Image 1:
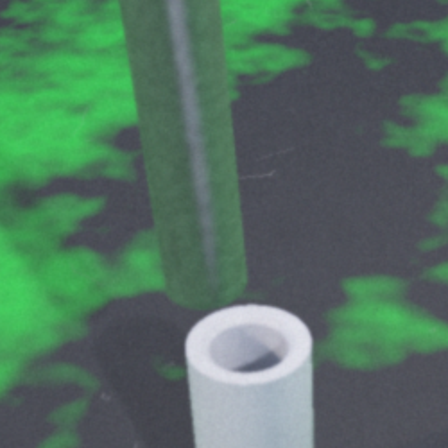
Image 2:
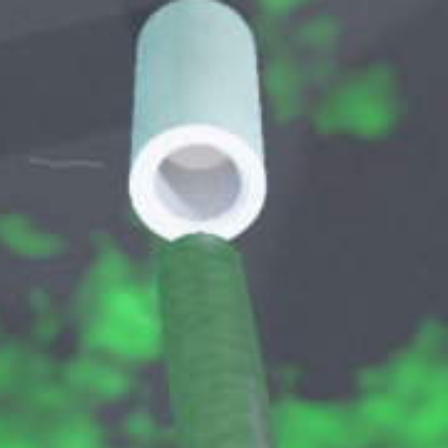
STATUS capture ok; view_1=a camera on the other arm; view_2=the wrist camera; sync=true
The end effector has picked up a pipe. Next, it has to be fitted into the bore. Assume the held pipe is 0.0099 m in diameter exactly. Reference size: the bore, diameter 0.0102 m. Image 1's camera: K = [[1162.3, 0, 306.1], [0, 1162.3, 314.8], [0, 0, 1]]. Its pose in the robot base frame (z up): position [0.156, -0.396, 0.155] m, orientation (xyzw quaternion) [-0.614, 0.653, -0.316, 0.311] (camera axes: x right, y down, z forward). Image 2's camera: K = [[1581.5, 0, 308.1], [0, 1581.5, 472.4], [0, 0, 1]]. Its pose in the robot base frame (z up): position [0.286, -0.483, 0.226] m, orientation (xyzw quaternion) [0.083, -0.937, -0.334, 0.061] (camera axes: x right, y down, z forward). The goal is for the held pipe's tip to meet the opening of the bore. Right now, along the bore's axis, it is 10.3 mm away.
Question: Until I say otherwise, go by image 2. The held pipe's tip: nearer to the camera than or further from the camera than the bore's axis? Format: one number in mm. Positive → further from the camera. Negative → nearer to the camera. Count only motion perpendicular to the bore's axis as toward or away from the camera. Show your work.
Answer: Image 2: tip at (198, 269), bore at (197, 186)
Image 1: tip at (205, 281), bore at (248, 343)
Let g be the gap along the axis, d the offset away from image 2's camera, and s the offset to the right in image 2
s ≈ 0.0 mm
In image 2 it looks 9.1 mm out along the axis: 0.49 g + 0.87 d = 9.1
In image 1 it looks 7.6 mm out along the axis: 0.78 g - 0.08 d - 0.62 s = 7.6
Solving: g = 10.2 mm, d = 4.7 mm
=> 4.7
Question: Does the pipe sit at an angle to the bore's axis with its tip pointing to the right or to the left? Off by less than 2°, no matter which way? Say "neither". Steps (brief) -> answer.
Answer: Tip at (198, 269)
20 mm back along its center line: (216, 379)
If it were straight, that would be at (199, 373)
The difference has a component of 16.8 px to the right
At about 9.71 px/mm, that's 16.8 / 9.71 = 1.7 mm
Its tail end leans asin(1.7 / 20) = 5° that way, so its tip points to the left
=> left
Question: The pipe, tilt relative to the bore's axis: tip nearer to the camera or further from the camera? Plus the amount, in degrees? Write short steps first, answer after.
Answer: Tip at (198, 269)
20 mm back along its center line: (216, 379)
If it were straight, that would be at (199, 373)
The difference has a component of 6.3 px further from the camera
At about 7.85 px/mm, that's 6.3 / 7.85 = 0.8 mm
Its tail end leans asin(0.8 / 20) = 2° that way, so its tip points nearer to the camera
=> nearer, 2°
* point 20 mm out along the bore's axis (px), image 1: (240, 207)
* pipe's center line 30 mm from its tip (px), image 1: (177, 60)
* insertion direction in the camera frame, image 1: [0.02, 0.79, 0.61]
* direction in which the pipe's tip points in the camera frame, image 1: [0.04, 0.73, 0.68]
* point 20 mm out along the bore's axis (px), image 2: (198, 280)
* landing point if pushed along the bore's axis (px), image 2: (197, 222)
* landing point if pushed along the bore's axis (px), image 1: (211, 348)
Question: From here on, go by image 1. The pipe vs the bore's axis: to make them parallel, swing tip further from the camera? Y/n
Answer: no
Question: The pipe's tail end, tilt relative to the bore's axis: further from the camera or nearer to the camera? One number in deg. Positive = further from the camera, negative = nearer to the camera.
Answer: -5
